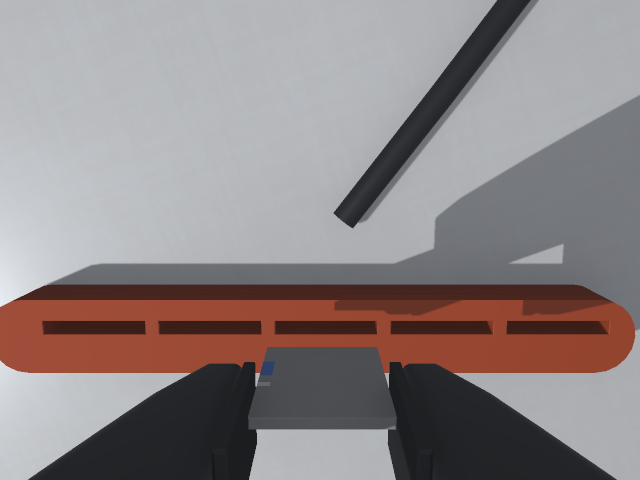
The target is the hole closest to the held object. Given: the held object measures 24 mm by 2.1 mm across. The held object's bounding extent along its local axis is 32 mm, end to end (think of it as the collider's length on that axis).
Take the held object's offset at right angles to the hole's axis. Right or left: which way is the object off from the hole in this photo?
It's off to the left.
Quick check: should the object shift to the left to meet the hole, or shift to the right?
It should shift to the right.
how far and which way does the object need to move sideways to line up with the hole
1.0 mm right
